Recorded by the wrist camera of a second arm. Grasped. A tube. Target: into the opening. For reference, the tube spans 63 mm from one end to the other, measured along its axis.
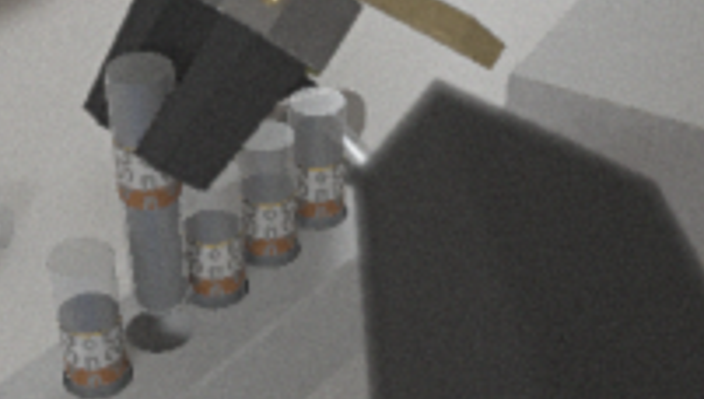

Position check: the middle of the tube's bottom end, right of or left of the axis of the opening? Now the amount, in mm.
right, 1 mm
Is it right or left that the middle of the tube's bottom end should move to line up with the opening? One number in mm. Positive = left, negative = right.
1
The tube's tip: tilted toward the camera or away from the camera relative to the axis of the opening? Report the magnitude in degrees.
0°
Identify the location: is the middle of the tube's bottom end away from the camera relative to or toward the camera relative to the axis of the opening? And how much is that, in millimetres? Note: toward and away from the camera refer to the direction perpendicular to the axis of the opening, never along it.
away, 4 mm
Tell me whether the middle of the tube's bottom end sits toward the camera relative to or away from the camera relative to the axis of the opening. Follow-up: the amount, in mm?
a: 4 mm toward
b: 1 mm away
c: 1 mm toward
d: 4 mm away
d
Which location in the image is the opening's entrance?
(159, 329)
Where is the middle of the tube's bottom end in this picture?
(161, 298)
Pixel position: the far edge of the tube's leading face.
(159, 282)
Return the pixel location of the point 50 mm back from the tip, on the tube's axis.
(143, 122)
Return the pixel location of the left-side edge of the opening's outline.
(125, 333)
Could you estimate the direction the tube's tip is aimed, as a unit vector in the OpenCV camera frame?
[0.05, 0.84, 0.55]
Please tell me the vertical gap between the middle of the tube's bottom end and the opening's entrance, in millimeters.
6 mm
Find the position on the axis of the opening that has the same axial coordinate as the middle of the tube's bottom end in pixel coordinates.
(157, 310)
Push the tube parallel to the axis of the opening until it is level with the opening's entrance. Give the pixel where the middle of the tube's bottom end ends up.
(163, 318)
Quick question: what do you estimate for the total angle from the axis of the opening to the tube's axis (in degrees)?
0°
